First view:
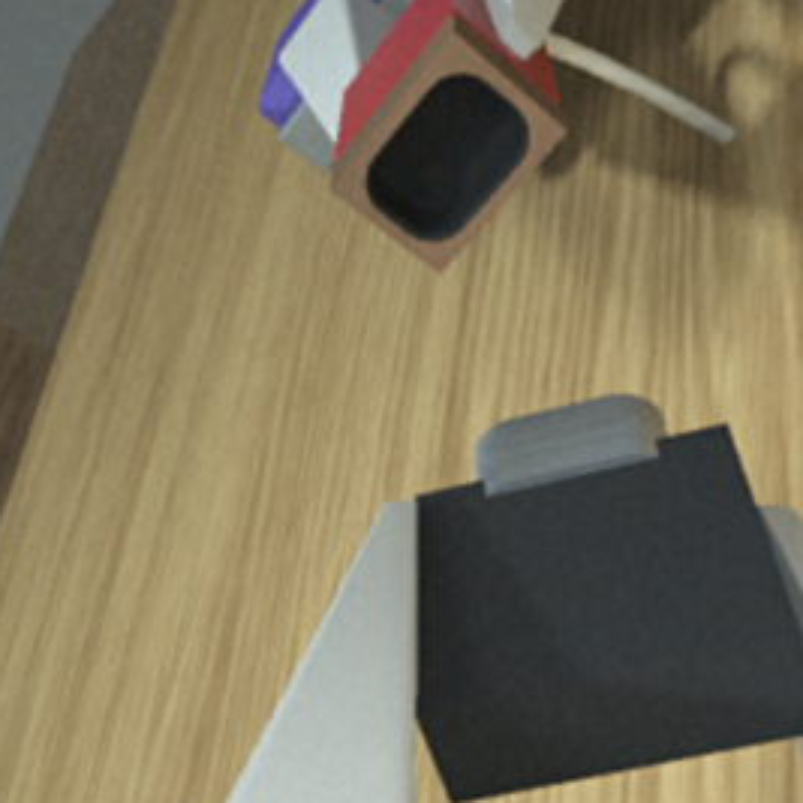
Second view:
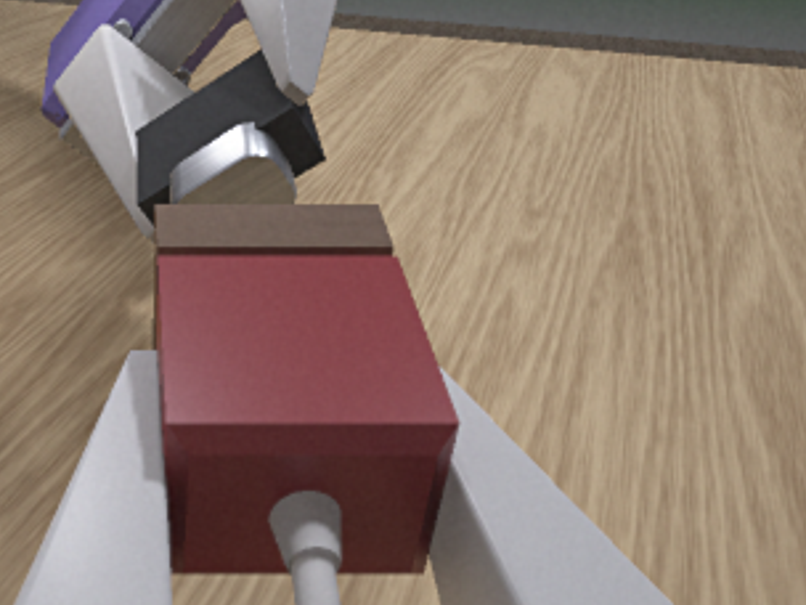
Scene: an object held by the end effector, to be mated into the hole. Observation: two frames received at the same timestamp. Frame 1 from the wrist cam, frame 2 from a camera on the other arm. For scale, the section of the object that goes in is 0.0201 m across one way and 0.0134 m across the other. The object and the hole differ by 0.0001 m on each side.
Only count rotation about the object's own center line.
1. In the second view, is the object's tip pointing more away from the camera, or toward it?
Toward
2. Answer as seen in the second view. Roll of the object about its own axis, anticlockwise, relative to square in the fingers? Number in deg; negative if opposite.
-17
